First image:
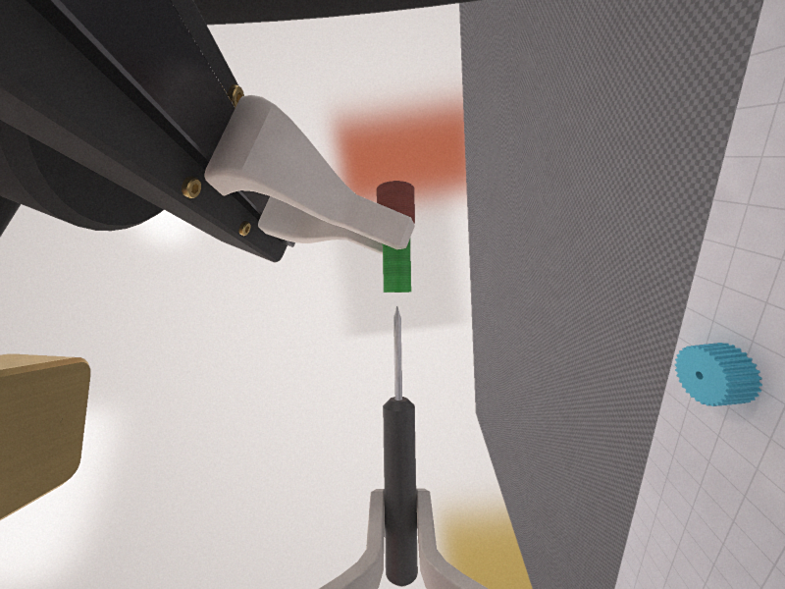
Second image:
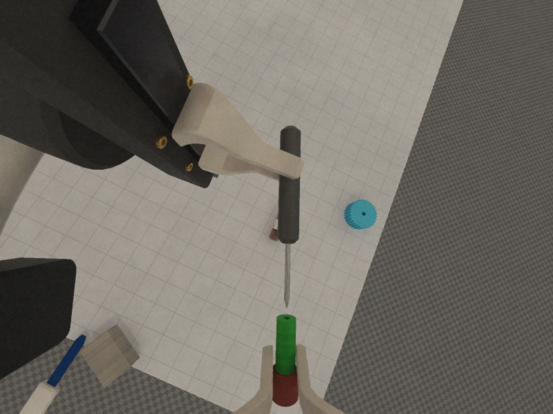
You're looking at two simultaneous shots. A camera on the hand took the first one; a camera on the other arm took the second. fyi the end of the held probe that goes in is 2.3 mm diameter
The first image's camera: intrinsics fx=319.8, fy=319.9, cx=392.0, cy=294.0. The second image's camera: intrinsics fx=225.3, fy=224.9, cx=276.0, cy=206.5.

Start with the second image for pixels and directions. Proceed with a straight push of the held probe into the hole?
Yes. It's lined up and straight, so guide it straight in.
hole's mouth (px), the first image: [397, 292]
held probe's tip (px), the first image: [397, 306]
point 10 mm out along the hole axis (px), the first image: [397, 325]
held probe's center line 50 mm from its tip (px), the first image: [399, 474]
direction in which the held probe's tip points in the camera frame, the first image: [-0.02, -1.00, 0.02]
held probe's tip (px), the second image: [286, 308]
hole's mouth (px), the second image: [286, 318]
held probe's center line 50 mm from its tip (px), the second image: [289, 193]
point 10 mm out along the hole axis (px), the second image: [286, 294]
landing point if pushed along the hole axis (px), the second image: [286, 318]
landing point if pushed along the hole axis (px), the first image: [396, 292]
